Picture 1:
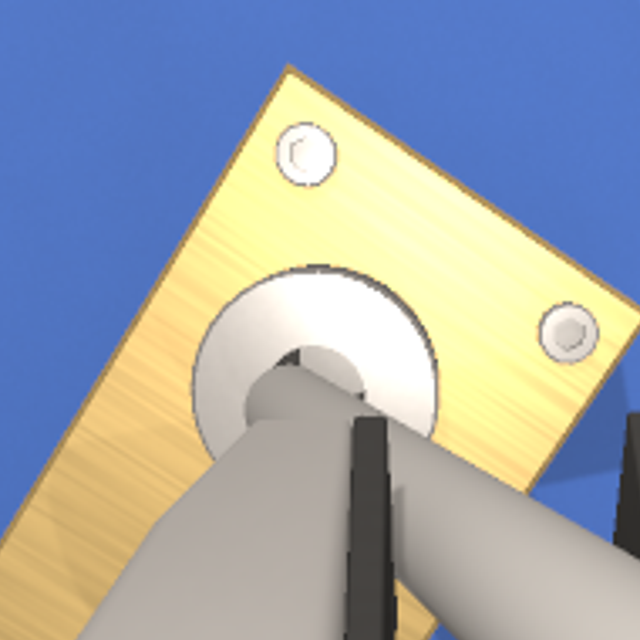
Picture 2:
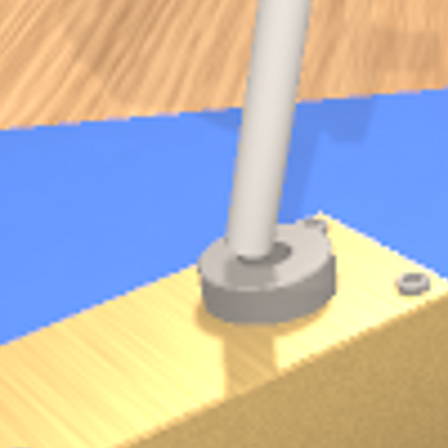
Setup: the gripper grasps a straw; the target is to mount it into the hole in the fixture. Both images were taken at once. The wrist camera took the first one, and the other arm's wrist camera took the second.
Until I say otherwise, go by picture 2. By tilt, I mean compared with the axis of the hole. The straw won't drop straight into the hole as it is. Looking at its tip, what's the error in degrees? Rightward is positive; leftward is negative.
-15°
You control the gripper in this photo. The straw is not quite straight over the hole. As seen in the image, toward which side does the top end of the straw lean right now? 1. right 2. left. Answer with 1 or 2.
1
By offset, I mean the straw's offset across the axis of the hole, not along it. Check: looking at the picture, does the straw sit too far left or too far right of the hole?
Too far left
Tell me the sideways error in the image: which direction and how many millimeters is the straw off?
Left, 2.2 mm
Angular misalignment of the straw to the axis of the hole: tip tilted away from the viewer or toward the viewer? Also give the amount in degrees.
away, 8 degrees
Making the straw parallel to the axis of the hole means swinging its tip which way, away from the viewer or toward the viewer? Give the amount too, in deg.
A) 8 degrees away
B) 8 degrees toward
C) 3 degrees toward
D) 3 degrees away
B
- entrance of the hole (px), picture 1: (315, 396)
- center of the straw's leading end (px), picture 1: (288, 409)
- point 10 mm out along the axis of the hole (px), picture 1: (303, 413)
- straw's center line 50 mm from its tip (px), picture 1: (471, 549)
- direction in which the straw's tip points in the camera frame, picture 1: [-0.30, -0.23, 0.93]
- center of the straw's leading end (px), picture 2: (248, 243)
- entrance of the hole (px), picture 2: (264, 254)
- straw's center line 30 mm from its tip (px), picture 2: (274, 69)
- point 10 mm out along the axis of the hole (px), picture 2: (255, 195)
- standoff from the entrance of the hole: 2.2 mm
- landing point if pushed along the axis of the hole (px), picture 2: (250, 255)
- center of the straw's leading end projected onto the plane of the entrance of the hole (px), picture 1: (291, 405)
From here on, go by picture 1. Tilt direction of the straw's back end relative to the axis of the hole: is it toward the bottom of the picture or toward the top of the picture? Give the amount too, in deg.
0 degrees
